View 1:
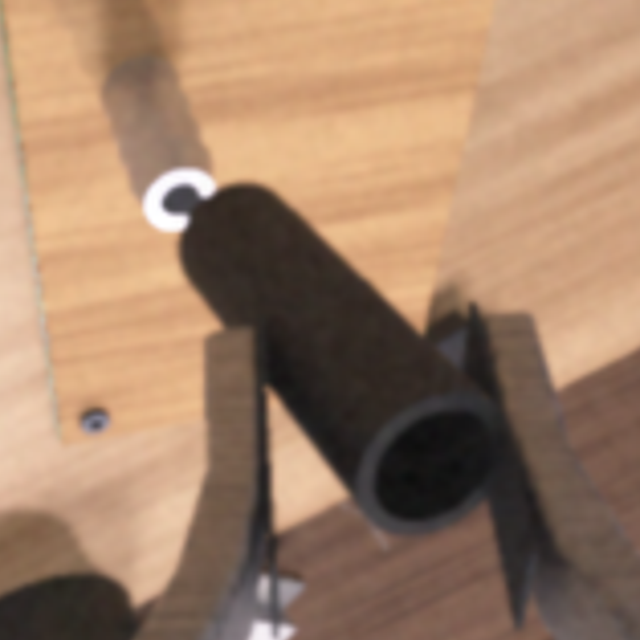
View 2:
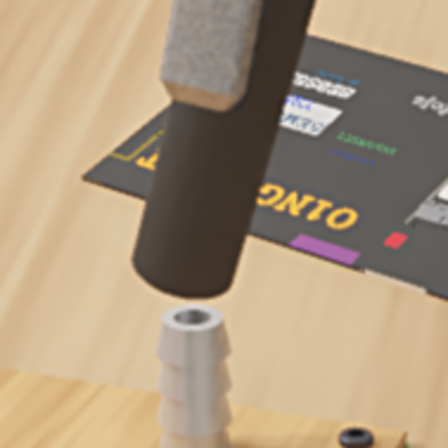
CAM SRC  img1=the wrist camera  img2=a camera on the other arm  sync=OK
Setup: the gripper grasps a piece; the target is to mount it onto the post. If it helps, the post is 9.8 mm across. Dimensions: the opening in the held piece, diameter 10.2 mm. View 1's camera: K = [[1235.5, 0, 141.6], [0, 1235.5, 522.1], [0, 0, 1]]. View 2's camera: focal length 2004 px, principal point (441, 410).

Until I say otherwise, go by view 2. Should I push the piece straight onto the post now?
No. Tilt the piece's rear end 14° left and 11° away from the camera, pivoting on its leading end. Shift the piece 1.1 mm right and 3.7 mm away from the camera. Then push it straight on.
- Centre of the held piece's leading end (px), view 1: (235, 240)
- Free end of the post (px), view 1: (180, 200)
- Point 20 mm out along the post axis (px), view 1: (228, 329)
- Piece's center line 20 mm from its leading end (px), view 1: (309, 324)
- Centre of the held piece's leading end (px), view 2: (182, 270)
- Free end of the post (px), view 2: (192, 317)
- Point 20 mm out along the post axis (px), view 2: (188, 169)
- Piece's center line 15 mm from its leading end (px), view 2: (210, 169)
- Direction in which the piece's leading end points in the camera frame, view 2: [-0.29, 0.76, 0.58]
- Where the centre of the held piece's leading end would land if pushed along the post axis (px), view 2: (184, 330)
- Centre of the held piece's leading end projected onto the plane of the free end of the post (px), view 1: (215, 191)
